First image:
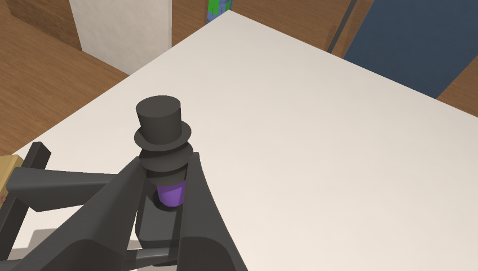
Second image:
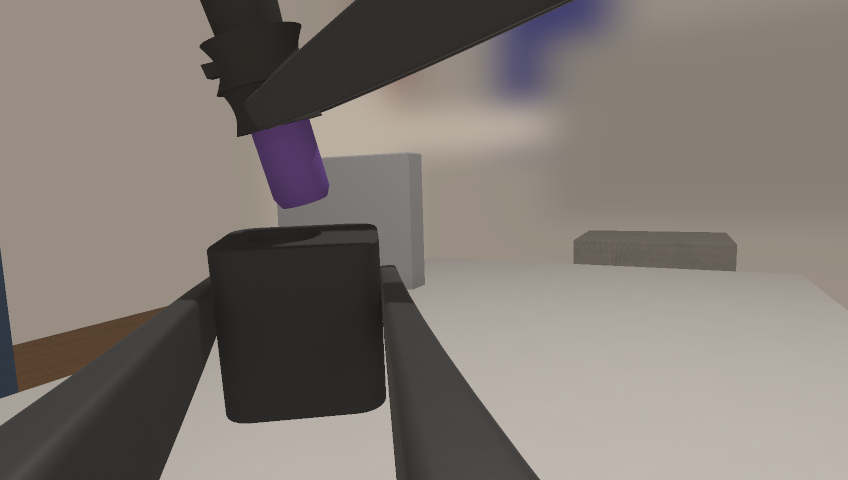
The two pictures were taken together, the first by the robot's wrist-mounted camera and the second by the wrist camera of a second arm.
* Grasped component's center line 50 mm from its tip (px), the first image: (159, 109)
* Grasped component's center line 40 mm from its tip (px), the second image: (249, 30)
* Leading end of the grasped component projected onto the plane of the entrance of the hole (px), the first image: (175, 205)
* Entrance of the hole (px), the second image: (283, 236)
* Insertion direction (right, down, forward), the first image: [-0.10, 0.66, 0.75]
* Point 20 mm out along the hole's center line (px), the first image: (164, 175)
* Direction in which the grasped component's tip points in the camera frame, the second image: [0.24, 0.93, 0.27]
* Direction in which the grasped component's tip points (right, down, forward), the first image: [-0.02, 0.81, 0.59]
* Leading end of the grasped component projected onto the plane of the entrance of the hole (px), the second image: (307, 232)
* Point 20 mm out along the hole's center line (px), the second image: (275, 151)

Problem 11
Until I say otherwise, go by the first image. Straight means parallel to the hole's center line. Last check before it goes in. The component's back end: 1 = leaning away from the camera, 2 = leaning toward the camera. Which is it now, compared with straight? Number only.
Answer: 1

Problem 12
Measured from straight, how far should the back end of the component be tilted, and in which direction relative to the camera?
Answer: 13°, toward the camera

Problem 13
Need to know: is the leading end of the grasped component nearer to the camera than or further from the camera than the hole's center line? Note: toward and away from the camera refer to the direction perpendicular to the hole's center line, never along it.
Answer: Nearer

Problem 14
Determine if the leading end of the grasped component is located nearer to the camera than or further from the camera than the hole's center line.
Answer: Nearer
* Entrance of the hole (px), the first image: (168, 196)
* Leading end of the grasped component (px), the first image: (174, 197)
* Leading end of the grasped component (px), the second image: (304, 201)
